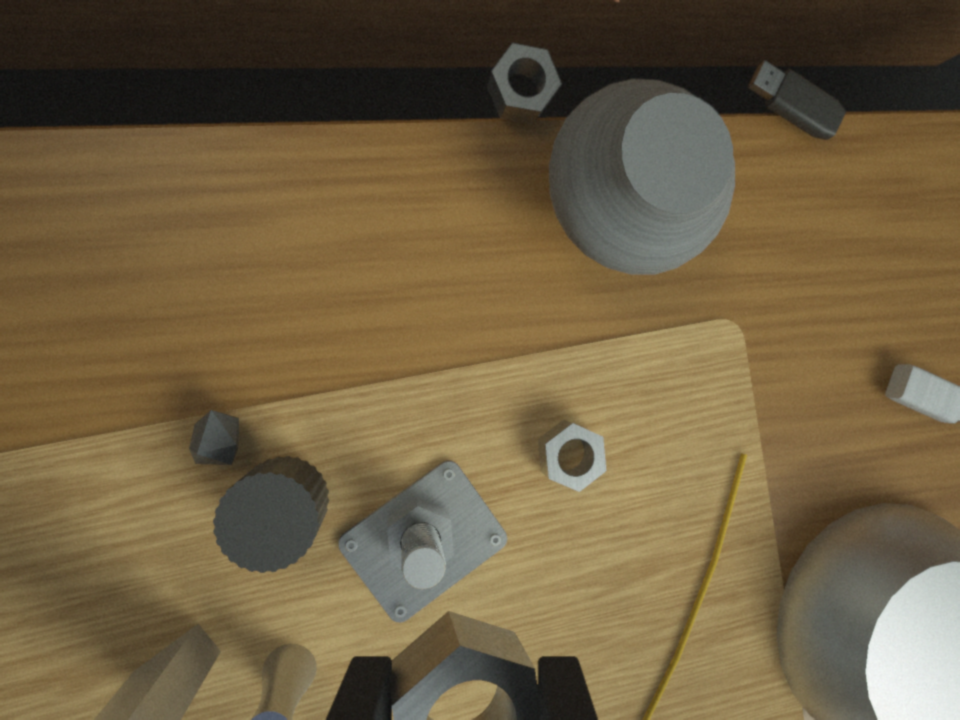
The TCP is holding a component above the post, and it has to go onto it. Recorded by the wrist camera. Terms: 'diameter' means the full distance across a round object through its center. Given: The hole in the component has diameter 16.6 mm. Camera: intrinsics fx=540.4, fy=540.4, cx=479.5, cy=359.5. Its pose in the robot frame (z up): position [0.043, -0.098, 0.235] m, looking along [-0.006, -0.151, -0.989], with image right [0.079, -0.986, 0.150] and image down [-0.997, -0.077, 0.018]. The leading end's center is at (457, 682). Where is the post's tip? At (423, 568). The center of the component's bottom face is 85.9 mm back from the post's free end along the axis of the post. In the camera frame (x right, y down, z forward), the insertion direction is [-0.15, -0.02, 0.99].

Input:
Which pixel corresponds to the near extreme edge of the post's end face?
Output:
(421, 548)
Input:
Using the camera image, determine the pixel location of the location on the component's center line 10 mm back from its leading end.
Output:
(467, 714)
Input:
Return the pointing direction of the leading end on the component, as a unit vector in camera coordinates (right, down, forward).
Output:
[-0.21, 0.00, 0.98]
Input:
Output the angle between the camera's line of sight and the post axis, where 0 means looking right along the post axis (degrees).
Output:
22 deg
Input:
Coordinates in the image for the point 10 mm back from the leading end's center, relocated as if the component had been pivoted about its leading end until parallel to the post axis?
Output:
(463, 716)
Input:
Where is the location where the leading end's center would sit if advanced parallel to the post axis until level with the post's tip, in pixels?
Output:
(431, 536)
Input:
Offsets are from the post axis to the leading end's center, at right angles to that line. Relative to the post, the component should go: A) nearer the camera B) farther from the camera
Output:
B
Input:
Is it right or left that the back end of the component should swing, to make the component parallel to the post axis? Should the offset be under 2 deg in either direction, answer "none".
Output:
Left
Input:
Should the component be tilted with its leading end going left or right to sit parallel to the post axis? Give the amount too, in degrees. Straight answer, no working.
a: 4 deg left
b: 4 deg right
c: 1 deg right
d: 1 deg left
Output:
b
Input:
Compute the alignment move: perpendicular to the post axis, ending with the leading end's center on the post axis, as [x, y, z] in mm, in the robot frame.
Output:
[-11.6, 1.8, 0.0]
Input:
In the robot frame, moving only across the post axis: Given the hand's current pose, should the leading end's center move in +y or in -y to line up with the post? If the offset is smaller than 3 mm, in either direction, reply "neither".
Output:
neither
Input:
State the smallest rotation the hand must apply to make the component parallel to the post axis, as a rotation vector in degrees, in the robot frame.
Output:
[-4, -1, 0]
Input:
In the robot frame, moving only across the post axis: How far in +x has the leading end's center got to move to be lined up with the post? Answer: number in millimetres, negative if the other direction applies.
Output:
-11.6
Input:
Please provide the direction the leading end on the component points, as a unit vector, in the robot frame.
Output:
[-0.02, 0.06, -1.00]
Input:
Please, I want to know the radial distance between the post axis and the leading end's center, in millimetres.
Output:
11.7 mm
